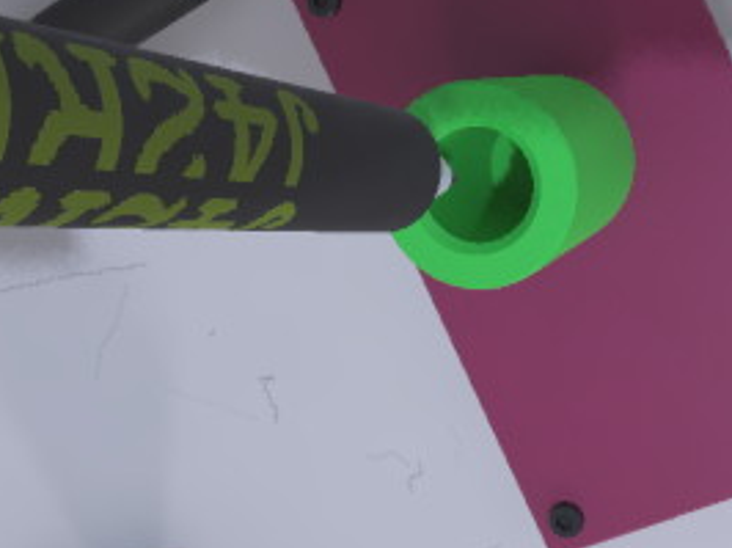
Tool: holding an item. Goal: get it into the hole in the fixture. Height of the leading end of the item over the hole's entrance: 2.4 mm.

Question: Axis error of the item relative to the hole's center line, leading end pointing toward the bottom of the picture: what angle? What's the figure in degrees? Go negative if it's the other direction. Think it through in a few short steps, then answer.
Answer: Leading end at [451, 178]
50 mm back along its center line: [202, 147]
If it were straight, that would be at [246, 239]
The difference has a component of 101.5 px toward the top of the picture
At about 12.57 px/mm, that's 101.5 / 12.57 = 8.1 mm
Its back end leans asin(8.1 / 50) = 9° that way, so its leading end points toward the bottom of the picture
=> 9

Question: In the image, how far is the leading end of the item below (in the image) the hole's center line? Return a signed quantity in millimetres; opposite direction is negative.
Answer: -1.6

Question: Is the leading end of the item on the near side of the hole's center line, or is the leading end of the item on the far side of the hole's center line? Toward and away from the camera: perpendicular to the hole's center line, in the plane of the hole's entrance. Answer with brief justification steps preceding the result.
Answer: Leading end at [451, 178], hole at [473, 186]
Gap along the axis ≈ 2.4 mm
Pushed straight in, it lands at [458, 176]
Its miss has a component of 11.6 px to the far side
Scale that way ≈ 7.82 px/mm
Offset = 11.6 / 7.82 = 1.5 mm
=> far side

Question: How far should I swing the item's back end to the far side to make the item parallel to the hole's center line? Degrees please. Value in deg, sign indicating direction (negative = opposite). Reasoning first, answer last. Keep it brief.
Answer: Leading end at [451, 178]
50 mm back along its center line: [202, 147]
If it were straight, that would be at [246, 239]
The difference has a component of 18.4 px to the far side
At about 10.9 px/mm, that's 18.4 / 10.9 = 1.7 mm
Its back end leans asin(1.7 / 50) = 2° that way, so its leading end points to the near side
=> -2

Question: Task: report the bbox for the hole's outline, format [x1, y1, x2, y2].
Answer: [418, 126, 530, 244]

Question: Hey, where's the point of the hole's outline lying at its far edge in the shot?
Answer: [420, 202]
